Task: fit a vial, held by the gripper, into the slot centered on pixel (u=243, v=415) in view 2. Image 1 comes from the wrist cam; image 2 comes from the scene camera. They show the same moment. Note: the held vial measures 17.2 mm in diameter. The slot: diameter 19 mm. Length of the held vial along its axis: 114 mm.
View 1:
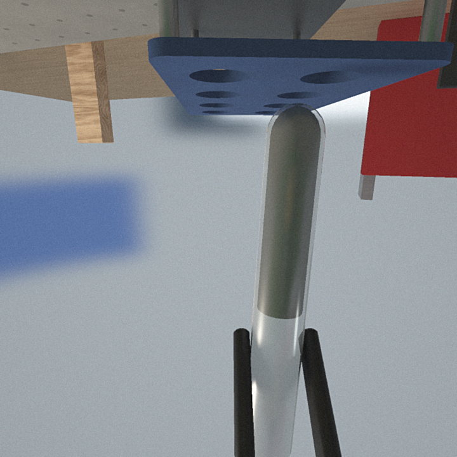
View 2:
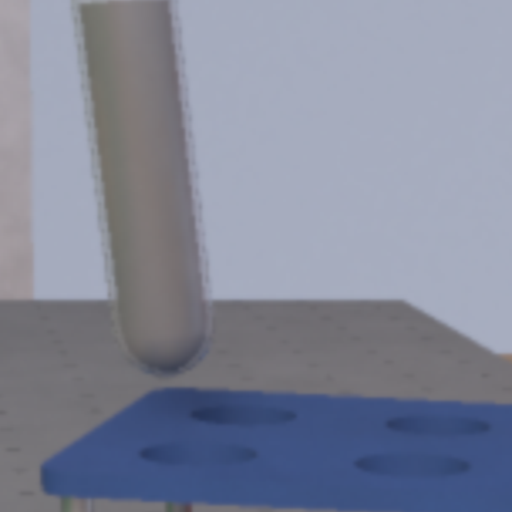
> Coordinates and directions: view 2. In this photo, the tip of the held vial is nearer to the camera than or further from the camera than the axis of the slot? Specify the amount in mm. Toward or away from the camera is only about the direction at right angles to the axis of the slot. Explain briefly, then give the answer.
View 2: leading end at (170, 374), slot at (243, 415)
View 1: leading end at (298, 104), slot at (330, 77)
Let g be the gap along the axis, d the offset away from view 2's camera, and s the offset to the right in view 2
s ≈ -12.7 mm
In view 2 it looks 7.0 mm out along the axis: 0.98 g + 0.19 d = 7.0
In view 1 it looks -8.4 mm across the axis (right is positive): 0.99 d - 0.14 s = -8.4
Solving: g = 9.1 mm, d = -10.3 mm
So: nearer, 10.3 mm
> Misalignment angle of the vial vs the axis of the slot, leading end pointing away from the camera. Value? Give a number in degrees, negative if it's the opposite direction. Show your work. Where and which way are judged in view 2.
If it were straight, the vial would be seen about 80° from end-on
It's seen about 78° from end-on
Its tail end leans 80 - 78 = 2° nearer to the camera, so its leading end points further from the camera
So: 2
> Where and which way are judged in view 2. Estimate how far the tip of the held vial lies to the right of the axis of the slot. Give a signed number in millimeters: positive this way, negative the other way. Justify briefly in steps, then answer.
Leading end at (170, 374), slot at (243, 415)
Gap along the axis ≈ 9.1 mm
Pushed straight in, it lands at (169, 425)
Its miss has a component of 73.3 px to the left
Scale that way ≈ 5.75 px/mm
Offset = 73.3 / 5.75 = 12.7 mm
So: -12.7
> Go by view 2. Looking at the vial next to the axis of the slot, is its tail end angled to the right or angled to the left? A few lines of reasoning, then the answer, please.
Leading end at (170, 374)
50 mm back along its center line: (134, 82)
If it were straight, that would be at (170, 81)
The difference has a component of 36.0 px to the left
At about 6.11 px/mm, that's 36.0 / 6.11 = 5.9 mm
Its tail end leans asin(5.9 / 50) = 7° that way, so its leading end points to the right
So: left
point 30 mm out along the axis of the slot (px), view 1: (322, 173)
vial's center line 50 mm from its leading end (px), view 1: (283, 269)
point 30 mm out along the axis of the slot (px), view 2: (244, 249)
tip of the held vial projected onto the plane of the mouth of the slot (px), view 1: (300, 69)
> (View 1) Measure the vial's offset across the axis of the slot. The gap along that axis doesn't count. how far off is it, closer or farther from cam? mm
closer, 13.6 mm
